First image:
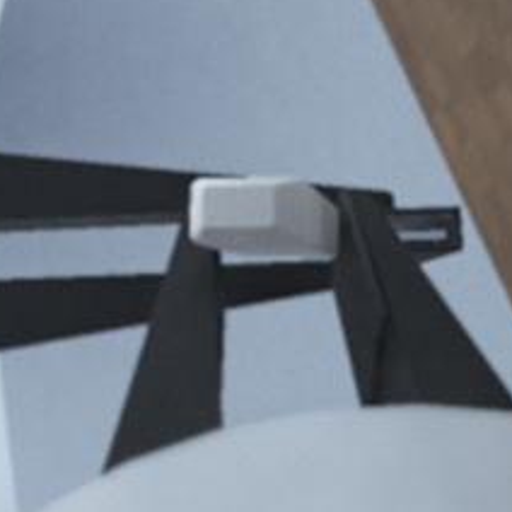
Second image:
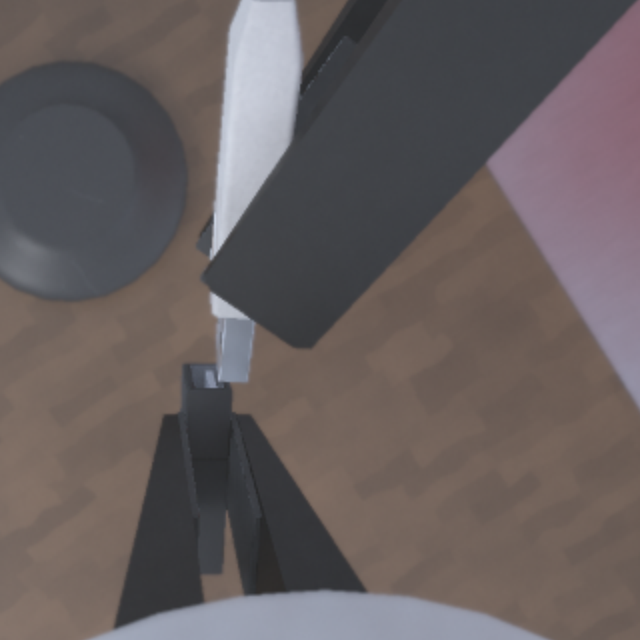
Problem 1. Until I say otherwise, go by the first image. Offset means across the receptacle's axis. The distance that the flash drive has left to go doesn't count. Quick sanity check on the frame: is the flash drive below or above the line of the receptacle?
Below
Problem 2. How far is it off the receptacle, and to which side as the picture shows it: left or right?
21.6 mm to the left
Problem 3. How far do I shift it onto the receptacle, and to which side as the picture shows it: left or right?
21.6 mm to the right
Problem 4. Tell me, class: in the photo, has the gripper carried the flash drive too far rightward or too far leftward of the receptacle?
It has carried it too far leftward.
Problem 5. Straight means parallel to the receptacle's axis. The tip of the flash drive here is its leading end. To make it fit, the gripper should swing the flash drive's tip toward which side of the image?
Left
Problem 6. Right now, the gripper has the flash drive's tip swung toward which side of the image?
Right
